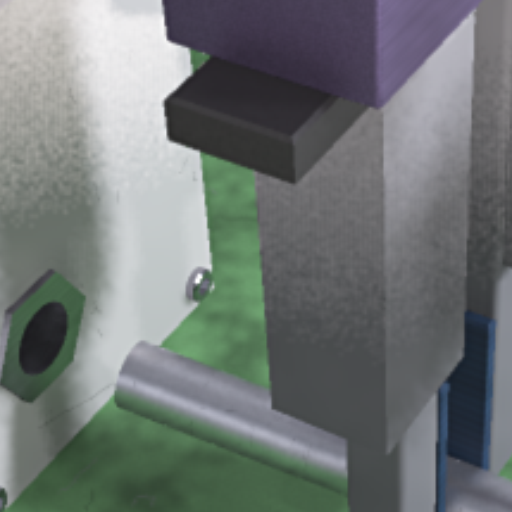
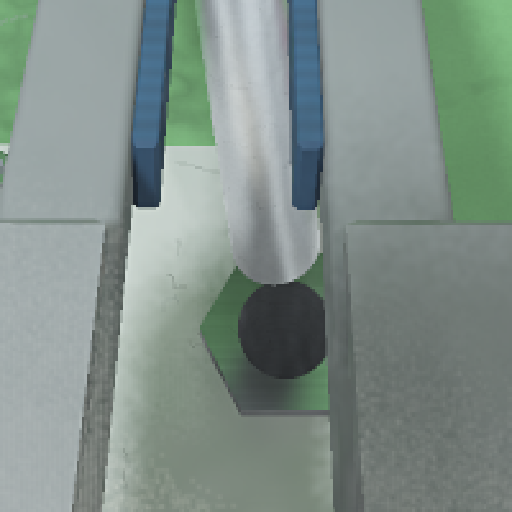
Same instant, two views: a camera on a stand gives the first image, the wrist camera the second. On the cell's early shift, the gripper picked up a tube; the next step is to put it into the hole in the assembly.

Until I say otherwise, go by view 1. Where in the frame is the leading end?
(131, 374)
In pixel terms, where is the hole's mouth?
(43, 338)
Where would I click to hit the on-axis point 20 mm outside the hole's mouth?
(143, 380)
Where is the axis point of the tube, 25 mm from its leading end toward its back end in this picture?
(271, 427)
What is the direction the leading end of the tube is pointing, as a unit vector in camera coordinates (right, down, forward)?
[-0.91, -0.34, 0.25]
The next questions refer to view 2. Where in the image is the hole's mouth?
(285, 327)
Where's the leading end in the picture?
(276, 243)
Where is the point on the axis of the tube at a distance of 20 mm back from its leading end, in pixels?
(261, 131)
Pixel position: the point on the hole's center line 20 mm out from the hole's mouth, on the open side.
(291, 241)
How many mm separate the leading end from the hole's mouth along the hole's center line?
16.1 mm
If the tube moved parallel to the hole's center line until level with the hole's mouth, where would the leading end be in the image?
(271, 312)
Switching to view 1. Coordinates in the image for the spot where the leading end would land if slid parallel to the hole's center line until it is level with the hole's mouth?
(52, 340)
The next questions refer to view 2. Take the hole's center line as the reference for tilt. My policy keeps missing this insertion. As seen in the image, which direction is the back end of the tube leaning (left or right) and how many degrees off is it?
Left, 8 degrees
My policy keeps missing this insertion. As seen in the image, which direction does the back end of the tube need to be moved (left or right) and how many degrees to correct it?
Right, 8 degrees
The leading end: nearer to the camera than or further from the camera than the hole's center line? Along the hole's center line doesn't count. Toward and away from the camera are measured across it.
Further
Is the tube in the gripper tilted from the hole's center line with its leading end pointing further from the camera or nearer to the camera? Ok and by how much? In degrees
6 degrees nearer
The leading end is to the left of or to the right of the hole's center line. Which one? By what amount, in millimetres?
2.0 mm left
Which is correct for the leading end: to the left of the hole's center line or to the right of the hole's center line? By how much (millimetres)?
2.0 mm left
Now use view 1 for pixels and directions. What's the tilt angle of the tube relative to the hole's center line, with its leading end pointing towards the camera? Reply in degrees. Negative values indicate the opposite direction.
10
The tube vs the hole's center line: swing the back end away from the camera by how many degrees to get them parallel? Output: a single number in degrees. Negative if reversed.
-10
